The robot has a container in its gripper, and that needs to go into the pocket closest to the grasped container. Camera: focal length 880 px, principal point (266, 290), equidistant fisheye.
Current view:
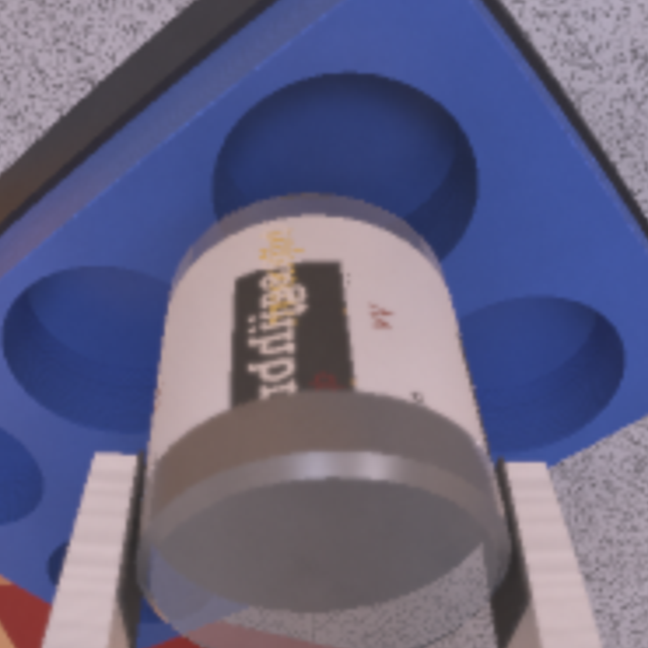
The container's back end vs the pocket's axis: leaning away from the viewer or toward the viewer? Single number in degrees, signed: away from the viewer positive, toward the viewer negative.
-2
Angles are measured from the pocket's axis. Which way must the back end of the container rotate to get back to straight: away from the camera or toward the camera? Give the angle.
Away from the camera, 2°
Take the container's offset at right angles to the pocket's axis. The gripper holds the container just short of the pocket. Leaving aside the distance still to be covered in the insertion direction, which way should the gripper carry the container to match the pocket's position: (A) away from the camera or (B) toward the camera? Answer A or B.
B
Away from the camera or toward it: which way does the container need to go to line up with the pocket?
toward
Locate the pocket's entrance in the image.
(346, 194)
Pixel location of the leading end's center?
(308, 306)
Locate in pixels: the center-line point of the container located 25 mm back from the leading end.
(314, 406)
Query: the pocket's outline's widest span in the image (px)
267 px
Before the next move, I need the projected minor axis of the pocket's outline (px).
225 px
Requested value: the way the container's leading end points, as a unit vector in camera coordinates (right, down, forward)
[0.00, -0.60, 0.80]
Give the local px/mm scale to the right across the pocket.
5.4
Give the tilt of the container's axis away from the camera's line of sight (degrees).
38°
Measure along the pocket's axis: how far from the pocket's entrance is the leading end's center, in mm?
18.1 mm
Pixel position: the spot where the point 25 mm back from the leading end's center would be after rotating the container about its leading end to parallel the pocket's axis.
(310, 410)
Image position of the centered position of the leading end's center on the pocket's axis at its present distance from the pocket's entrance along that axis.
(351, 253)
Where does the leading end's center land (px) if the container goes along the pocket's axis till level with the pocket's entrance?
(306, 246)
